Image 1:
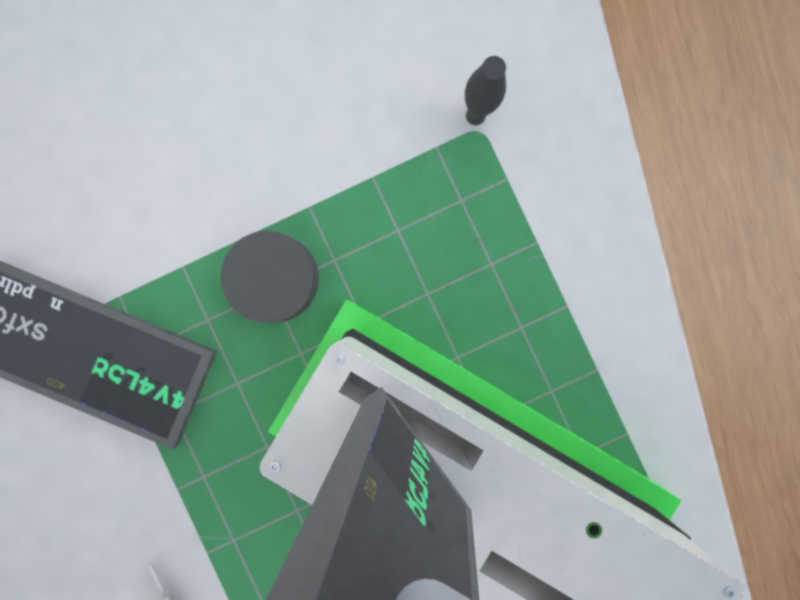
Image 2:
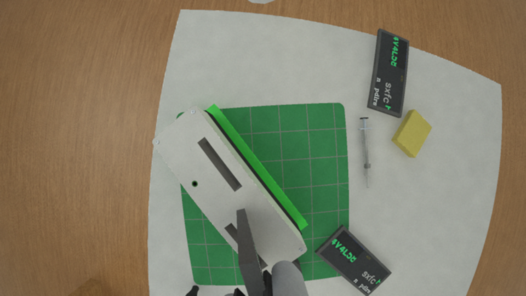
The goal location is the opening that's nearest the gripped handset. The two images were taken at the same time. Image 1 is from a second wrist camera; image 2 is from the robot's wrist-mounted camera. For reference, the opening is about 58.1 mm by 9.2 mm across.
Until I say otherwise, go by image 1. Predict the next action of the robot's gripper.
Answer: Tilt the gripped handset's rear end 4° right and 7° up in the image, pivoting on its tip. Roll it 24° counterclockwise, as seen from its rear end. Move the gripped handset 3 mm left and 12 mm up in the image. Then push it straight in.
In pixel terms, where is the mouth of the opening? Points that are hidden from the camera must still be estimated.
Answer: (411, 421)
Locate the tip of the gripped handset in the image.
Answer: (417, 454)
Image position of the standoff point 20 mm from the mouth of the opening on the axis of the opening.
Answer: (411, 432)
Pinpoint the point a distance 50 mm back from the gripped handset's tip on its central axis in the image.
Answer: (409, 517)
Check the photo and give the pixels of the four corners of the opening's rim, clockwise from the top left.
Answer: (350, 370), (483, 450), (471, 471), (338, 391)
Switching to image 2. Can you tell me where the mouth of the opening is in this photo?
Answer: (246, 247)
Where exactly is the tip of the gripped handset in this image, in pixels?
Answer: (248, 237)
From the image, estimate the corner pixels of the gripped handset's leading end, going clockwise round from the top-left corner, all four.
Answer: (236, 210), (244, 208), (259, 262), (251, 264)
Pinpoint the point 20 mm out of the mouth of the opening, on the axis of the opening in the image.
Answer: (245, 256)
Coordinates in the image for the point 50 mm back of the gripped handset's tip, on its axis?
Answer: (251, 255)
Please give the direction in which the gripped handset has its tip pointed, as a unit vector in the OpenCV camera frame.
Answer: [-0.11, 0.08, 0.99]
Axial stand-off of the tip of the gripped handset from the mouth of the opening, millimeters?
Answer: 2 mm
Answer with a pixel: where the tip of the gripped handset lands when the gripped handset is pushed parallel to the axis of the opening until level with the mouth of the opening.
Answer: (248, 236)
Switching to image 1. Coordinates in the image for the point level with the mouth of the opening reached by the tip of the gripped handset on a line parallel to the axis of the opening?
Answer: (417, 452)
